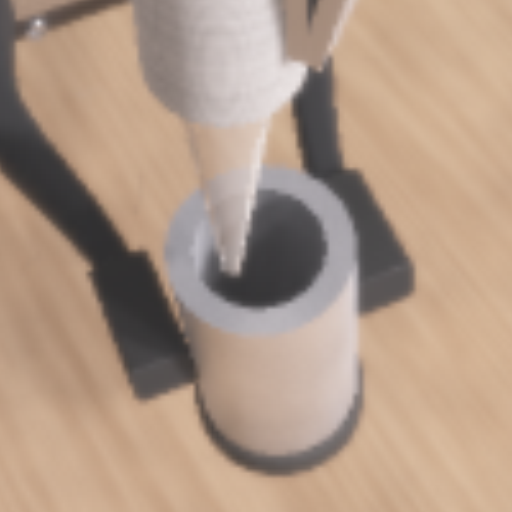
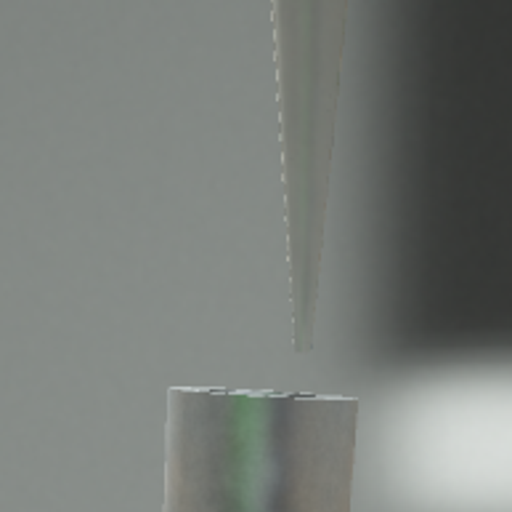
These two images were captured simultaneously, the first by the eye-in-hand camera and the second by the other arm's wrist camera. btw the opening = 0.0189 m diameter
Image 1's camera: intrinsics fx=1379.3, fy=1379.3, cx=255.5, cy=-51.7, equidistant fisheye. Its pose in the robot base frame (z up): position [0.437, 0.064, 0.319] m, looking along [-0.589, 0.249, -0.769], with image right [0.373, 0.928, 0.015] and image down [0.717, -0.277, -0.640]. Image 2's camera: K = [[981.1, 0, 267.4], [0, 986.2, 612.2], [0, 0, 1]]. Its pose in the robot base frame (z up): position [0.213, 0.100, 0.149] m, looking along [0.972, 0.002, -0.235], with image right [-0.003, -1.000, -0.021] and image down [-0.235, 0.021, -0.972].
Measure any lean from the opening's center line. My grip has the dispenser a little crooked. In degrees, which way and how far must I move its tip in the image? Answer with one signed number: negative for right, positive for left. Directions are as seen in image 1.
-3°

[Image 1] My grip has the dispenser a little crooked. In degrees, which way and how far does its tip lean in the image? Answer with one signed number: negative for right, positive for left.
3°

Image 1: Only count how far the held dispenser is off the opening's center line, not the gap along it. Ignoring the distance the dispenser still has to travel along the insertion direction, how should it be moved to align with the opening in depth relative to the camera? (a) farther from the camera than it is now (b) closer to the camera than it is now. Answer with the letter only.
a

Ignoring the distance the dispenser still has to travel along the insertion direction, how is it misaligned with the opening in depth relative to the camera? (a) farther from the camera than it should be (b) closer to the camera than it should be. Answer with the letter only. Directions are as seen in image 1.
b

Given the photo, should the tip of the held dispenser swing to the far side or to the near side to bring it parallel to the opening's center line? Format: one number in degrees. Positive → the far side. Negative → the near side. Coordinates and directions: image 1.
-2

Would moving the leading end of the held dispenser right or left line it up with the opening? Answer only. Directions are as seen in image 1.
Right
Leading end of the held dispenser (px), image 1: [231, 266]
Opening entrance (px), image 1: [259, 247]
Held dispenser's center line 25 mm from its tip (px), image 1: [228, 183]
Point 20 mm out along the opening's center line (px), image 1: [250, 179]
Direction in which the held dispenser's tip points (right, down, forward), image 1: [0.00, 0.60, 0.80]
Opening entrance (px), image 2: [263, 393]
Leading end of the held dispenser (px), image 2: [302, 352]
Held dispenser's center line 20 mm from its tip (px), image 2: [305, 204]
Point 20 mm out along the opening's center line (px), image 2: [271, 242]
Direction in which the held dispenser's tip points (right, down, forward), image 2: [-0.01, 0.98, 0.19]
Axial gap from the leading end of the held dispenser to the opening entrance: 5.8 mm
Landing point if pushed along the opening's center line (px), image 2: [299, 394]
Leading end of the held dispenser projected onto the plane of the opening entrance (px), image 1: [234, 284]

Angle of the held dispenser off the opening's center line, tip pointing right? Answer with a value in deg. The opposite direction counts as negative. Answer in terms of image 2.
3

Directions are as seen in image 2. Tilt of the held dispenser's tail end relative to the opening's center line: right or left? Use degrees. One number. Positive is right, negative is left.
-3
